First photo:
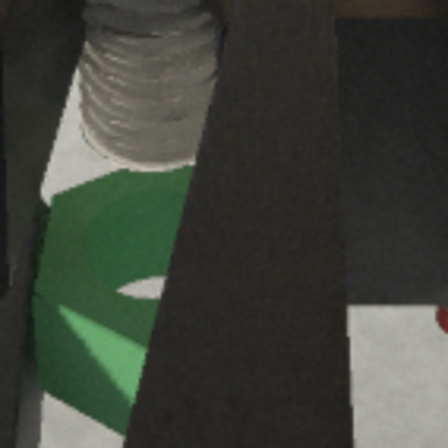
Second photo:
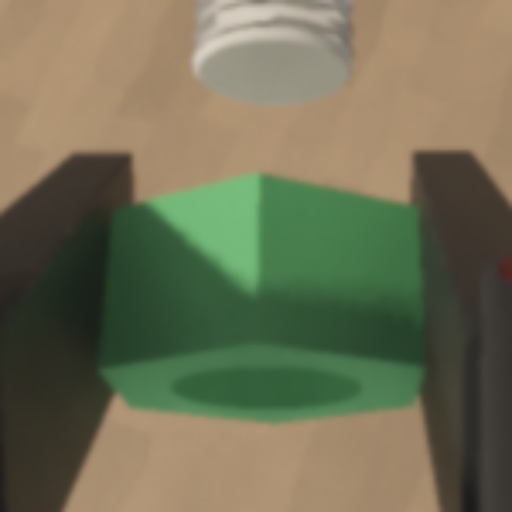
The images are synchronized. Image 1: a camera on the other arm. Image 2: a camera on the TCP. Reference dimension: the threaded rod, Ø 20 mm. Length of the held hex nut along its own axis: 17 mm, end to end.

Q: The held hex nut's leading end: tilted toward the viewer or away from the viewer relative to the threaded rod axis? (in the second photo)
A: away
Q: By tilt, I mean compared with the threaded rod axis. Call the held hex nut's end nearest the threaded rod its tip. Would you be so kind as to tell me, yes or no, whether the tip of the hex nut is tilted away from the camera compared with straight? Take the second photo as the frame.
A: Yes
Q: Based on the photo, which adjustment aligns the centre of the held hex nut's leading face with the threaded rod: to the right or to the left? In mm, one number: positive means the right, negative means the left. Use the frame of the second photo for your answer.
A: 0
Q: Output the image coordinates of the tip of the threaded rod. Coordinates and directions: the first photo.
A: [153, 122]
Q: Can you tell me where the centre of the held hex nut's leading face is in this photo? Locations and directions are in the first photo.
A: [155, 239]
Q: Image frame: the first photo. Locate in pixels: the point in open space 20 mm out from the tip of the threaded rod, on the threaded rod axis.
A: [155, 237]
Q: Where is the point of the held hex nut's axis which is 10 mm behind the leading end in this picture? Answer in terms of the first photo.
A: [156, 295]
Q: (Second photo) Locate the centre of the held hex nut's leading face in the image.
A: [269, 236]
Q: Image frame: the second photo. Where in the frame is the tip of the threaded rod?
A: [273, 74]
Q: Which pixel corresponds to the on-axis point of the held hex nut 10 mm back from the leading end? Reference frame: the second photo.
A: [267, 324]
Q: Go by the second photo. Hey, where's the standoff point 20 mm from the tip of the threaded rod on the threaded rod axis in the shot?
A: [269, 233]
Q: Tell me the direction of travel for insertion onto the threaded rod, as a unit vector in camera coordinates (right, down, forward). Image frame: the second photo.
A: [0.01, -0.89, 0.45]
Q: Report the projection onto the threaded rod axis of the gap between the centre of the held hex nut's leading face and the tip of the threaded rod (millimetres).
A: 20
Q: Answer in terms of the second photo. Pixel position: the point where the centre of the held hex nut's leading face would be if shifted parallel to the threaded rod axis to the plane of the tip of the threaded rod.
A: [273, 74]
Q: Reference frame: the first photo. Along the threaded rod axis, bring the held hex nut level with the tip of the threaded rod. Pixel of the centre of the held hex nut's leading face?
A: [153, 122]
